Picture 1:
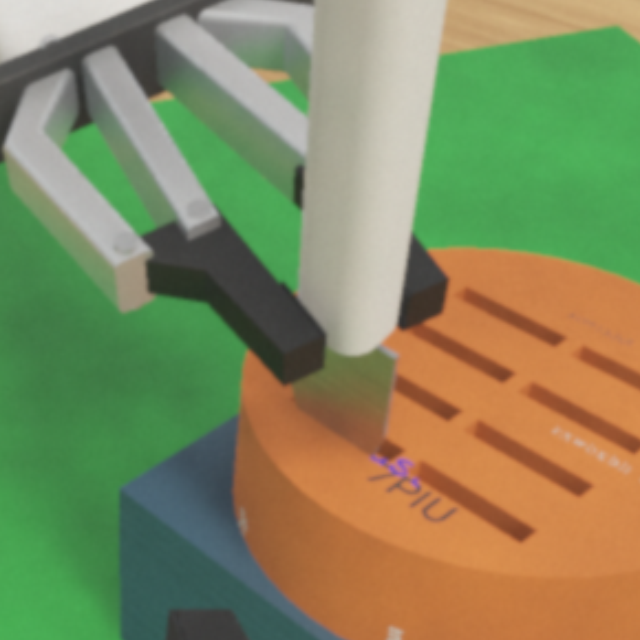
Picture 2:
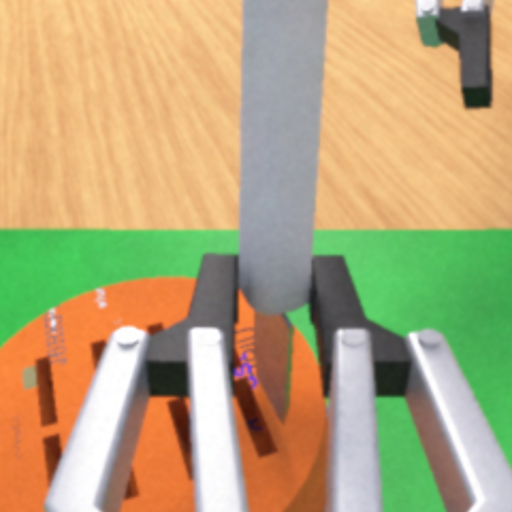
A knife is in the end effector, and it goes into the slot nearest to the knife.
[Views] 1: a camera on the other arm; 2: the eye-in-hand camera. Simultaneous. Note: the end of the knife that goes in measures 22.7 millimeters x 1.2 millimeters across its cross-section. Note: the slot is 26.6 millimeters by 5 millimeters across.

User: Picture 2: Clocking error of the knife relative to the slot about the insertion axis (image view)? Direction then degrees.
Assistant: CCW 3 deg
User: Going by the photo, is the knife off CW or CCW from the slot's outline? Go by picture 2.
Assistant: It's off 3° CCW.
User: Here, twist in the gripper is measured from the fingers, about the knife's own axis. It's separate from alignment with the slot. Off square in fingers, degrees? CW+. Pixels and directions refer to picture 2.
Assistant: -19°
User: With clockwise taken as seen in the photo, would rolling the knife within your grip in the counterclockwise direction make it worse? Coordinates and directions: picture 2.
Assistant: Yes
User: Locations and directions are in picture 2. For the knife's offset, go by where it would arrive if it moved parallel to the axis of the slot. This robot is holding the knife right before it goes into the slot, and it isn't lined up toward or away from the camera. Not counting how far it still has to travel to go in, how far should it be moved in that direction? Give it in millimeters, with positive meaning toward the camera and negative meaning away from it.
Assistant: +2.0 mm
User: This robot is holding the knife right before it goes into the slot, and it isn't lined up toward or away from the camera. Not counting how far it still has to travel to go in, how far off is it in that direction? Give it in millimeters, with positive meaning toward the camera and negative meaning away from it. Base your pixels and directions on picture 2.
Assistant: -2.0 mm
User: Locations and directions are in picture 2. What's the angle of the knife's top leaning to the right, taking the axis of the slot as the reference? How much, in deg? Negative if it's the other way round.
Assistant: 11
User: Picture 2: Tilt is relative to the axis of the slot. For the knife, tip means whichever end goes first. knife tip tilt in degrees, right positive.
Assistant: -11
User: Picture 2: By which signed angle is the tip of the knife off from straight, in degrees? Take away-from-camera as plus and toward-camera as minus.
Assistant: -8°
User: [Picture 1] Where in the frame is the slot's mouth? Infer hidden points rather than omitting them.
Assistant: (346, 424)
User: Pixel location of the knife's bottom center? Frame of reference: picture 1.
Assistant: (334, 431)
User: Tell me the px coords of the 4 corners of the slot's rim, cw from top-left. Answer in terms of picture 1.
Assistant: (289, 399), (305, 388), (406, 450), (390, 462)
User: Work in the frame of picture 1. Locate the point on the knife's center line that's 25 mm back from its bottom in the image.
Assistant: (342, 351)
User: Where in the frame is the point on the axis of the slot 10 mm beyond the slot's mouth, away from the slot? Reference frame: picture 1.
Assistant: (352, 386)
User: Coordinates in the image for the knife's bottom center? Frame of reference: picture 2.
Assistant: (269, 400)
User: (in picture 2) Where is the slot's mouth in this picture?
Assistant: (252, 415)
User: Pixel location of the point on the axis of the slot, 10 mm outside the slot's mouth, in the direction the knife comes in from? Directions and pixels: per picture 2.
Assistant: (246, 392)
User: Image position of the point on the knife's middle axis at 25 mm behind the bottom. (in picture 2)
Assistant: (272, 323)
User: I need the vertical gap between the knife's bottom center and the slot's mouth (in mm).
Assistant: 2.2 mm
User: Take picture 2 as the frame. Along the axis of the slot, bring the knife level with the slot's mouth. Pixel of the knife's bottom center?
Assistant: (271, 405)
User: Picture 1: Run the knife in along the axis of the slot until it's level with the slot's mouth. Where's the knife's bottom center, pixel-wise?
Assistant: (333, 439)
